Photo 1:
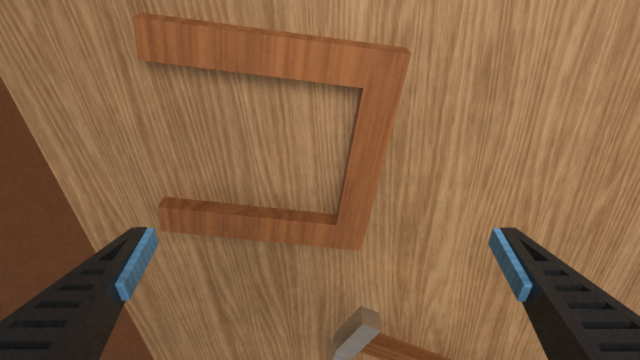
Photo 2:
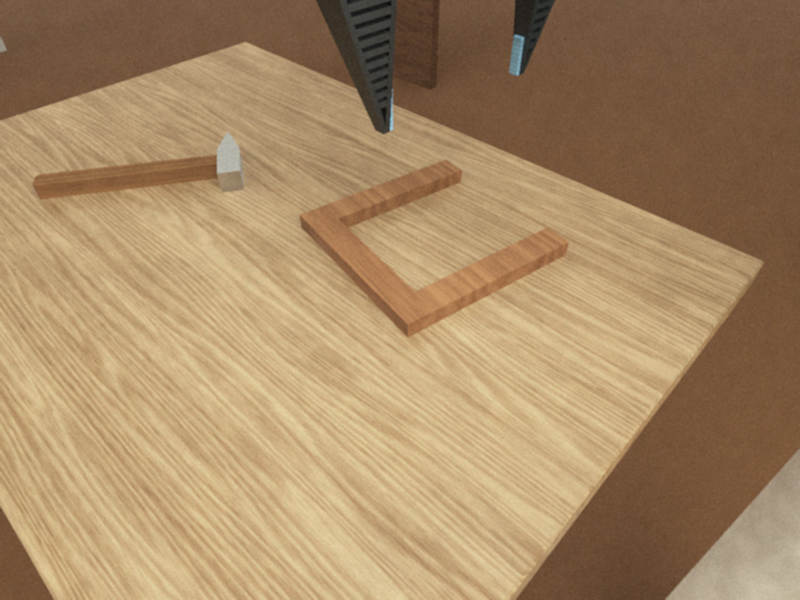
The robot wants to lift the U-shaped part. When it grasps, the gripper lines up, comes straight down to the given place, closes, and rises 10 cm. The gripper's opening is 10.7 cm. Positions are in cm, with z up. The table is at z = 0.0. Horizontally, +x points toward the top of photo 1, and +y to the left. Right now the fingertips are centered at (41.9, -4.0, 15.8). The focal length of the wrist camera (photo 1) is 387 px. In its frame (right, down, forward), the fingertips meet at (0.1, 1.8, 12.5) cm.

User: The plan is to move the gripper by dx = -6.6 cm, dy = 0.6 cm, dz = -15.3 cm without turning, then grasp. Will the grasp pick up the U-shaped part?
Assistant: Yes.

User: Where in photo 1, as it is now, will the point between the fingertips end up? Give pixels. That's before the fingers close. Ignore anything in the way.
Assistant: (314, 163)

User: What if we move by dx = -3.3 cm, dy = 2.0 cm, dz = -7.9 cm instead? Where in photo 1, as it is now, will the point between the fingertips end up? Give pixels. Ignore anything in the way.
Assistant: (285, 182)

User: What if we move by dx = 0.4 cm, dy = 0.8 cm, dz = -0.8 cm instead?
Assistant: (298, 209)
